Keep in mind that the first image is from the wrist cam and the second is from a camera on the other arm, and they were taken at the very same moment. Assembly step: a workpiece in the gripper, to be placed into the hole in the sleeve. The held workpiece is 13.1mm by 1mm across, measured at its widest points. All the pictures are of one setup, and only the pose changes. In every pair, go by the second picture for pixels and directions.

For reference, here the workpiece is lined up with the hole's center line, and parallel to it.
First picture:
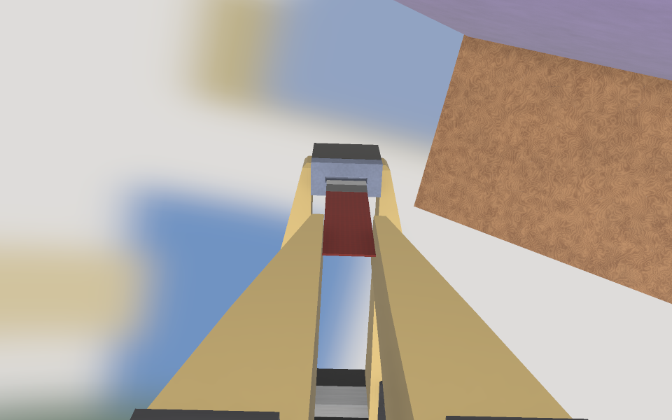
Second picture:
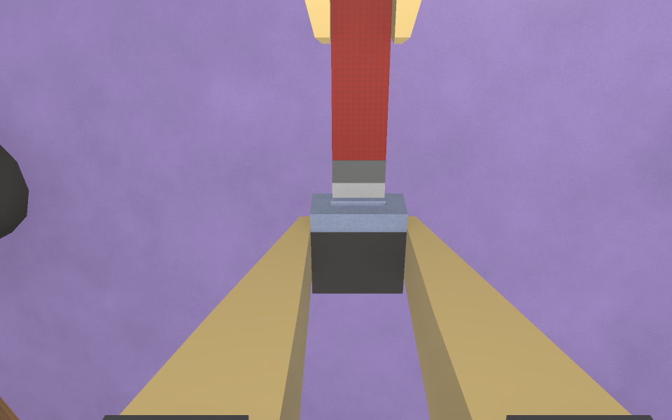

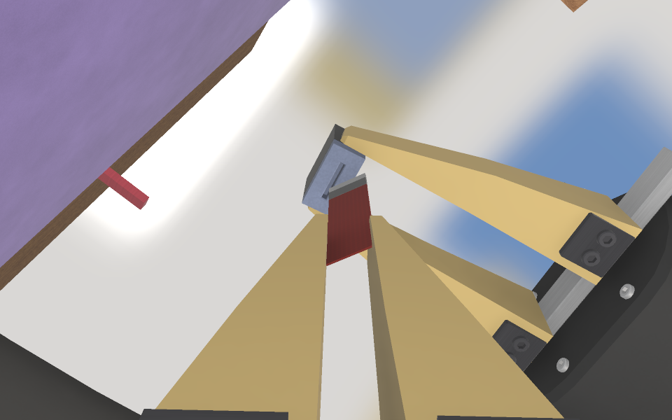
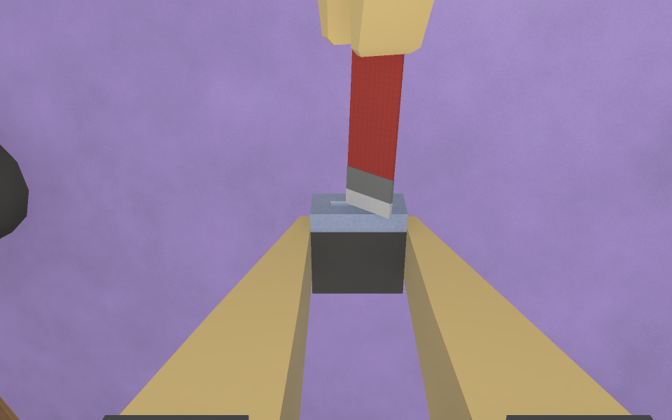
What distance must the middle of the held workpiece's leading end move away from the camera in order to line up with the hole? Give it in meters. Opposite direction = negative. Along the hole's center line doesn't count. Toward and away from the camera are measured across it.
0.004
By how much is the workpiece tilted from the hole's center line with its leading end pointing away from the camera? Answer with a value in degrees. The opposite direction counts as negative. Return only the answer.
0.0
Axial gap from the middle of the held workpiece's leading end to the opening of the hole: 0.000 m

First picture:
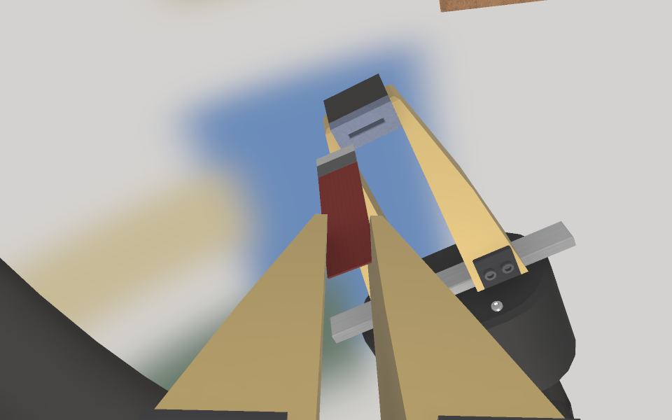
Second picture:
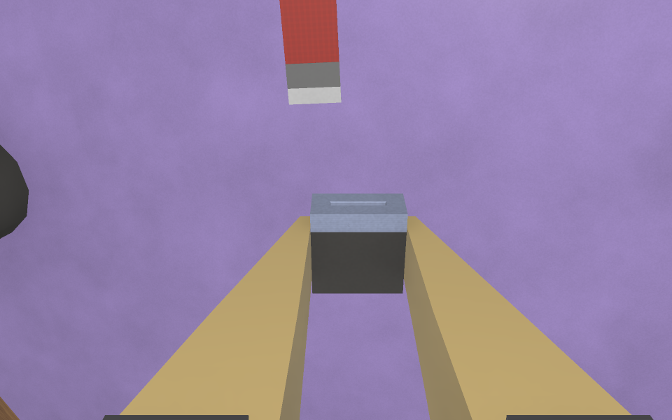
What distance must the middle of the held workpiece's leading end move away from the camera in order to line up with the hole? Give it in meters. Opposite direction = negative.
-0.011
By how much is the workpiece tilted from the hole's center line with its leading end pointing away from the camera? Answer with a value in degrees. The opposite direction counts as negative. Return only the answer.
-0.1
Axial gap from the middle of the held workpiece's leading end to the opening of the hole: 0.023 m

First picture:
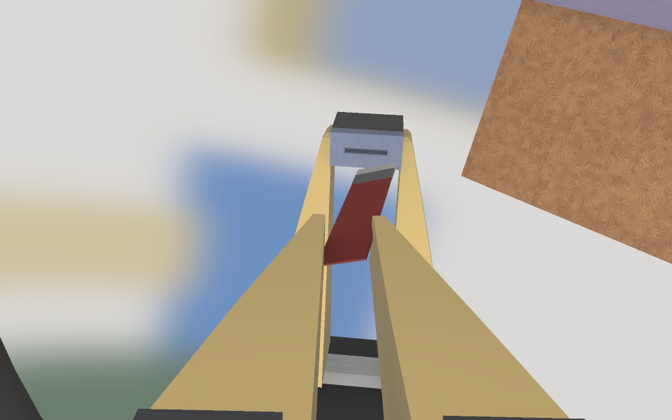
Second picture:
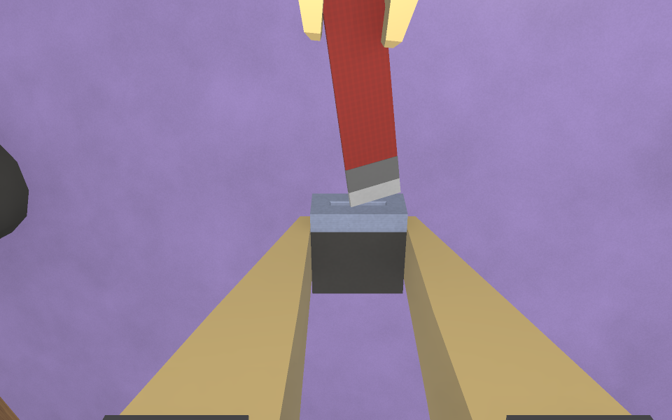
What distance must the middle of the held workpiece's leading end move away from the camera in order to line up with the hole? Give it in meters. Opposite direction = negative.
0.004
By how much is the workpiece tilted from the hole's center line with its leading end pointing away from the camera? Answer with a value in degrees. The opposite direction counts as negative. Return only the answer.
5.6
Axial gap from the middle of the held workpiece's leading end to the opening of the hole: 0.003 m
